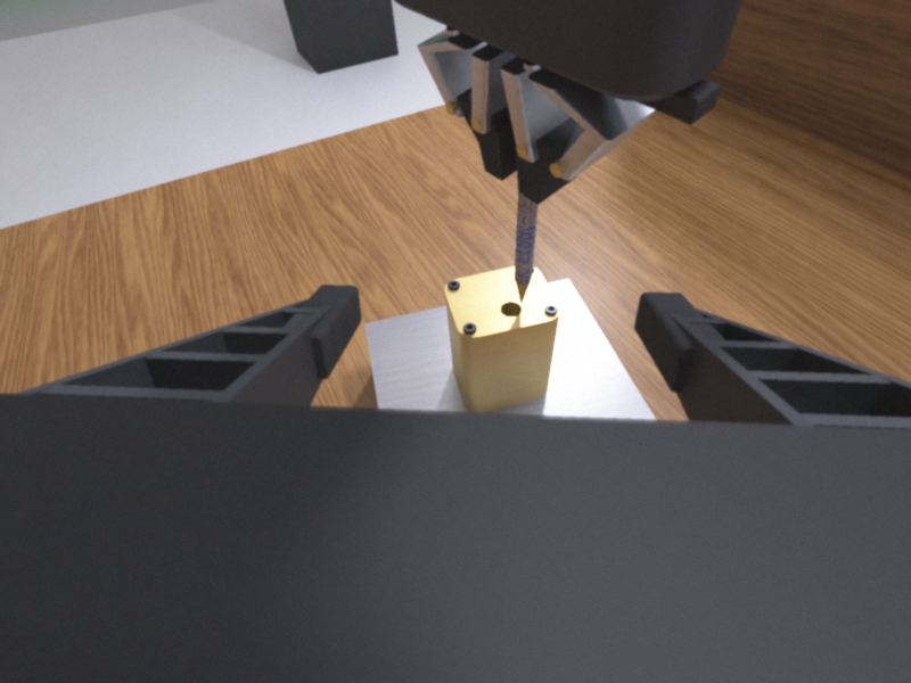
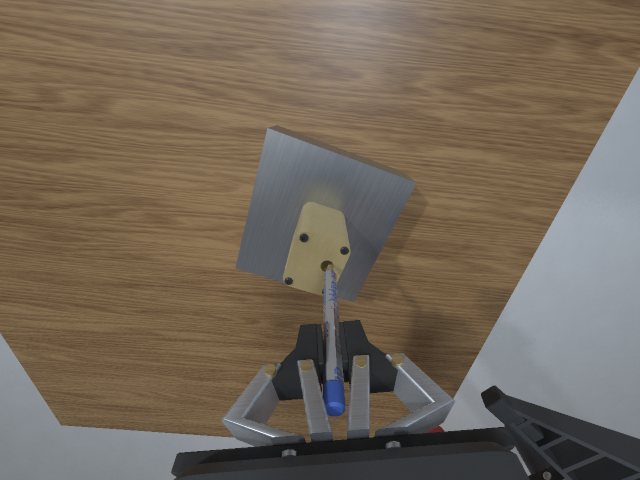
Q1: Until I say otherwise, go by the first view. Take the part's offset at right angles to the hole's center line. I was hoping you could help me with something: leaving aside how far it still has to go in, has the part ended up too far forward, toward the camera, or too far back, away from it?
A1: back

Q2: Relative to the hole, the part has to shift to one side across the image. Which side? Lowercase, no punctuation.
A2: left

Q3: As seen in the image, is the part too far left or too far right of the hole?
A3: Too far right

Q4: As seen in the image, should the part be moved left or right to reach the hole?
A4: Left
